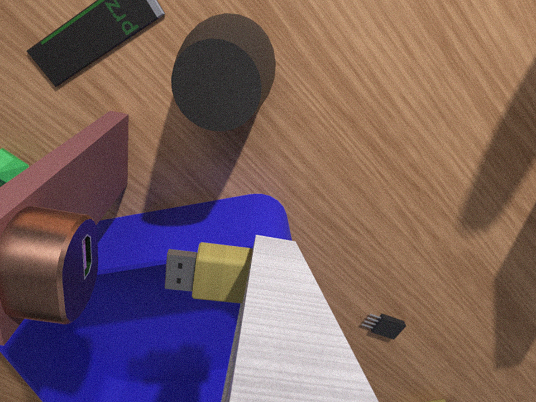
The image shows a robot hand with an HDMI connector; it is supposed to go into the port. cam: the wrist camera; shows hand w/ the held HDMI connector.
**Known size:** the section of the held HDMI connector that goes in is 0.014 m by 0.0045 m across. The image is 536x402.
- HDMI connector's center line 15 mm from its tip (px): (214, 272)
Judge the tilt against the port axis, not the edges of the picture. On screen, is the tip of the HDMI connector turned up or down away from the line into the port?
down
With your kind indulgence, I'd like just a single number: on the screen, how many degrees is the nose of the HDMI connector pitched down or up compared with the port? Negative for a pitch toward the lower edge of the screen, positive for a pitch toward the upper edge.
-3°
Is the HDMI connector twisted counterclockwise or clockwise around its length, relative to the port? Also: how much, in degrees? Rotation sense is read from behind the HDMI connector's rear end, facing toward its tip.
0°
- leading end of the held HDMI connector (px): (166, 267)
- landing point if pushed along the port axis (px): (87, 254)
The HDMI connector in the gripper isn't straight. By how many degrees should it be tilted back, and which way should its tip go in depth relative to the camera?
2°, tip away from the camera
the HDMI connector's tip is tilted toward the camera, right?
yes
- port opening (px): (87, 255)
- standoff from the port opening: 24.5 mm
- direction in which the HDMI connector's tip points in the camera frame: [-0.98, -0.14, -0.14]
